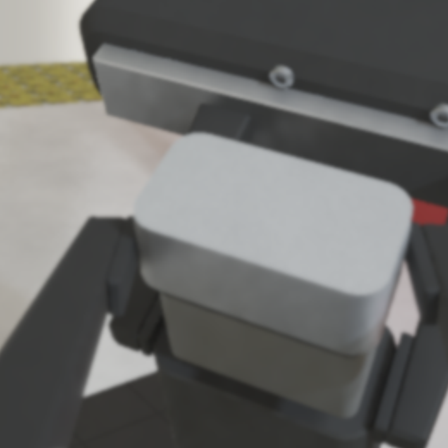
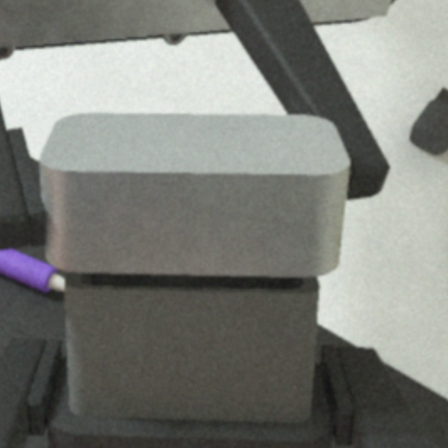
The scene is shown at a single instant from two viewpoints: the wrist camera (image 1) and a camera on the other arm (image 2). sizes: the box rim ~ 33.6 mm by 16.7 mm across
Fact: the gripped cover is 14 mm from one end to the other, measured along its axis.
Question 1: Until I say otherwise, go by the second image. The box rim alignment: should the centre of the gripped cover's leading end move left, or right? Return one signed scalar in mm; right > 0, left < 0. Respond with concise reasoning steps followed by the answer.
Leading end at [191, 237], box rim at [191, 264]
Gap along the axis ≈ 4.0 mm
Pushed straight on, it lands at [191, 264]
Its miss has a component of 0.3 px left
Scale that way ≈ 7.25 px/mm
Offset = 0.3 / 7.25 = 0.0 mm
Final answer: 0.0

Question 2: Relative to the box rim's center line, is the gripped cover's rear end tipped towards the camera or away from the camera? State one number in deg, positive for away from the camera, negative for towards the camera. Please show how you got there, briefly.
If it were straight, the gripped cover would be seen about 67° from end-on
It's seen about 62° from end-on
Its rear end leans 67 - 62 = 5° towards the camera, so its leading end points away from the camera
Final answer: -5

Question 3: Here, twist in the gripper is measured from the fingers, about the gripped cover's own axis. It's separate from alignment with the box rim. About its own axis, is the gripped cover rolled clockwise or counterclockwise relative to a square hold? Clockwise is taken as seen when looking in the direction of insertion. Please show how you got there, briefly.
Across its leading end, its midline runs from [53, 234] to [332, 239]
Square in the fingers, that would run from [54, 257] to [317, 218]
So it's rolled about 20° clockwise
Final answer: clockwise
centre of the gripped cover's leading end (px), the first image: [271, 267]
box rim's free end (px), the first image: [271, 281]
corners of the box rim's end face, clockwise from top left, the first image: [196, 212], [389, 271], [360, 363], [153, 292]
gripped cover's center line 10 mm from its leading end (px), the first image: [271, 224]
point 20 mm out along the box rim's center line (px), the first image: [268, 203]
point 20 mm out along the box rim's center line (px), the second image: [193, 123]
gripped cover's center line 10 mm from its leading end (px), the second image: [192, 169]
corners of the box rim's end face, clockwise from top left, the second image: [78, 238], [306, 242], [322, 294], [61, 288]
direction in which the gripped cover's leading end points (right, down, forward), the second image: [0.01, 0.90, 0.43]
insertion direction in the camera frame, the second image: [0.00, 0.94, 0.35]
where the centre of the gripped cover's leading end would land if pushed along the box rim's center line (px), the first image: [271, 281]
